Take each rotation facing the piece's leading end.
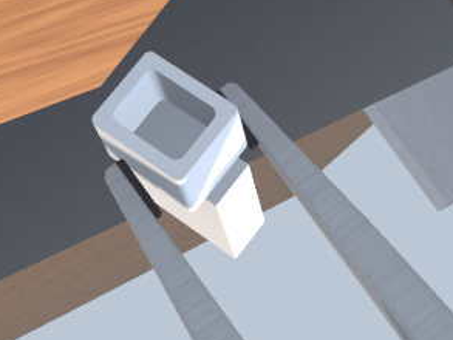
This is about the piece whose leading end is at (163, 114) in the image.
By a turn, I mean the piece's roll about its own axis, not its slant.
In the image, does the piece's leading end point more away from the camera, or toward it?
Toward
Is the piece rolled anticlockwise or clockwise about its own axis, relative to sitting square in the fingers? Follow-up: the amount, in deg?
Anticlockwise, 17°
